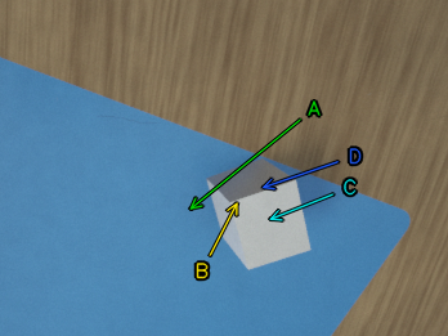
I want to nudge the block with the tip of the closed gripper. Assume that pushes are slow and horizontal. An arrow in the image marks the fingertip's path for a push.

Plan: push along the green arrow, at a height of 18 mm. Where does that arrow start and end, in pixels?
From (300, 119) to (191, 208)

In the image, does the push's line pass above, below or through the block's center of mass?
Above it

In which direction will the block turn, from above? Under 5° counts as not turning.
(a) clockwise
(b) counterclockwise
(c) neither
b
